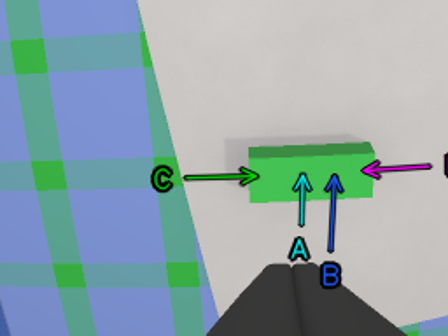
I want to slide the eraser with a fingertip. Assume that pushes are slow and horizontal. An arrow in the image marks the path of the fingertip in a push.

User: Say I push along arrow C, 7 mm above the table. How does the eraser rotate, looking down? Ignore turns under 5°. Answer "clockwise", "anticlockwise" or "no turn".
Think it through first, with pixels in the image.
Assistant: The push goes from (185, 177) to (256, 176).
In the image, it goes mostly right.
The center of mass is at (310, 172).
The push's line passes through the center of mass.
Pushing right, through the center of mass, slides it with almost no turn.
Answer: no turn
